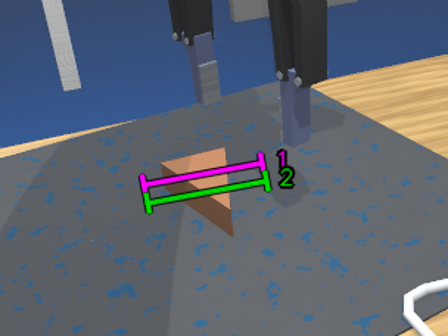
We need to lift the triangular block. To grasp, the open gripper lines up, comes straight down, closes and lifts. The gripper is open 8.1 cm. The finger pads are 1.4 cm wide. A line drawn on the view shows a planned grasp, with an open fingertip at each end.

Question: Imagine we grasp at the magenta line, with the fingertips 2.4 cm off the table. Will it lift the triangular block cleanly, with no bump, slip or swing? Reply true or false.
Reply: false
